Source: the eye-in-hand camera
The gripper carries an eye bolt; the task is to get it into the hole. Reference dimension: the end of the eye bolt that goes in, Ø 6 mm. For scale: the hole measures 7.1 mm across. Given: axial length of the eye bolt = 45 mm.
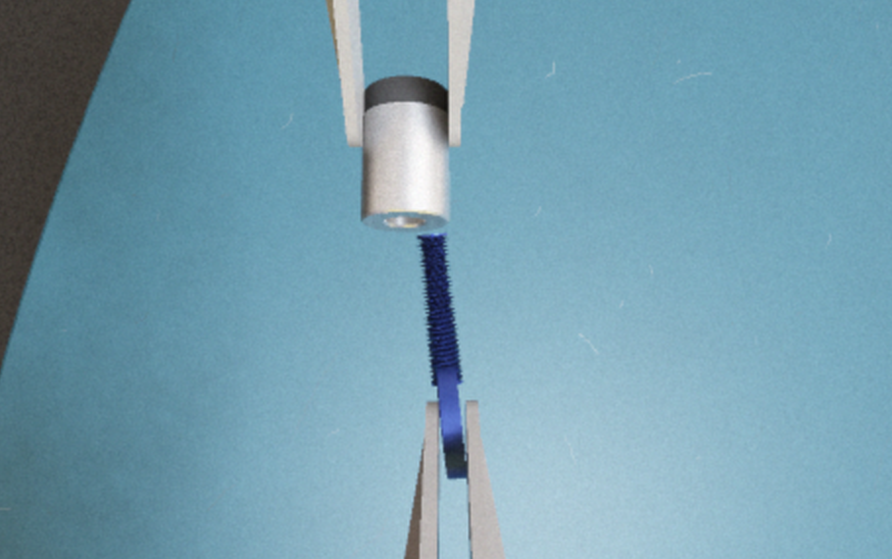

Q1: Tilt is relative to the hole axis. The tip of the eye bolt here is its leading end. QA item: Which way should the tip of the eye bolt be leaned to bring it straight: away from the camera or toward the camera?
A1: The tip should be leaned 11° away from the camera.

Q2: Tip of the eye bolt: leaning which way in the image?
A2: Left

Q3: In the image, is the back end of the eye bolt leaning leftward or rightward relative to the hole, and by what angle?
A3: Rightward, 6°

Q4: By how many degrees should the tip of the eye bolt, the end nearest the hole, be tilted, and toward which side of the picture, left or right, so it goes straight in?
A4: 6° to the right

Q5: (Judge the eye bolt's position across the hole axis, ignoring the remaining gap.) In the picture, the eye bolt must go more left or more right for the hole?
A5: More left

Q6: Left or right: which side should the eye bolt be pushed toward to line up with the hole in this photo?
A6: left

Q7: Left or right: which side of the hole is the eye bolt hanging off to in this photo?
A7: right
